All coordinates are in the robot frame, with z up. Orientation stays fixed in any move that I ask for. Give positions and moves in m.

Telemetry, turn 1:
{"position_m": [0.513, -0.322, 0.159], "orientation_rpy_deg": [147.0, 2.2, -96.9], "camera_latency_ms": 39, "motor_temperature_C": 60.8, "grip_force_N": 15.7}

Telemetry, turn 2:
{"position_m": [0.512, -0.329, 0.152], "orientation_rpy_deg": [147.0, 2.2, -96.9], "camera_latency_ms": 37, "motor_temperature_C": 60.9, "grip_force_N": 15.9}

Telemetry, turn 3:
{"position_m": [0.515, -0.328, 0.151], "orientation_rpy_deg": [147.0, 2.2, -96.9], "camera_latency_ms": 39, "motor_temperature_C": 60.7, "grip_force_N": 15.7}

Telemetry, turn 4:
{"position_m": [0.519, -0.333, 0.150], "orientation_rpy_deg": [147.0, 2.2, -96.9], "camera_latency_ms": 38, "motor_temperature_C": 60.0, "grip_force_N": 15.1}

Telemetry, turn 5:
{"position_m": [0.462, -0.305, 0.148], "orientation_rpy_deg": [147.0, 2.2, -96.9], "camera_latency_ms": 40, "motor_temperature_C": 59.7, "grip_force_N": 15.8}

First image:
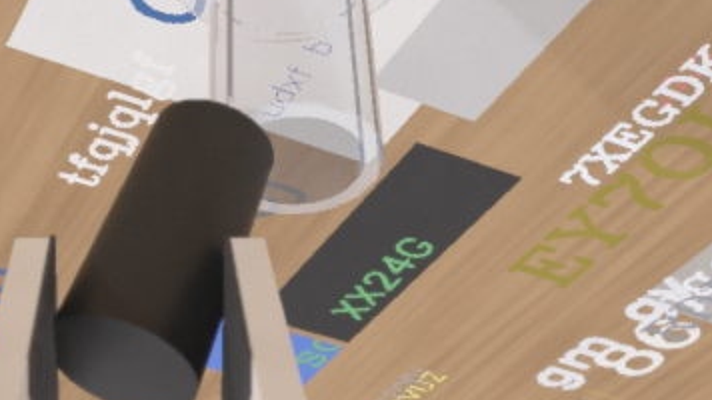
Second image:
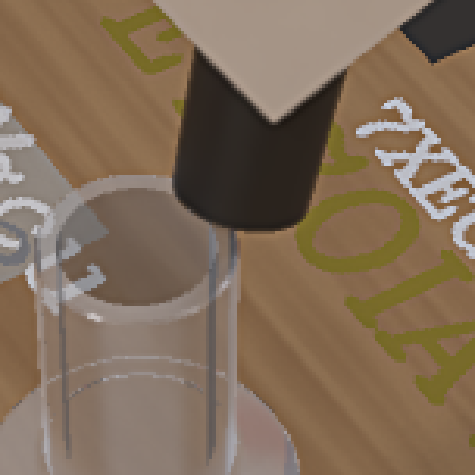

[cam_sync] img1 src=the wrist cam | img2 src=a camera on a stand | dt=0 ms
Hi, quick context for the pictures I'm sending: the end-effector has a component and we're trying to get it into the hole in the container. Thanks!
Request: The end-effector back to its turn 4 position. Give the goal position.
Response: [0.519, -0.333, 0.150]
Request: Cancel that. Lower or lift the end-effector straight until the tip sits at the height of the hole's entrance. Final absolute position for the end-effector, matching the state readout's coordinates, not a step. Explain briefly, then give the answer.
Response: Now at [0.462, -0.305, 0.148]
Move by [0.000, 0.000, -0.003]
x: 0.462 + 0.000 = 0.462
y: -0.305 + 0.000 = -0.305
z: 0.148 - 0.003 = 0.145
Answer: [0.462, -0.305, 0.145]
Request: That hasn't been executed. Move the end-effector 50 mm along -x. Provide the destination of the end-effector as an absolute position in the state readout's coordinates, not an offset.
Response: [0.412, -0.305, 0.148]
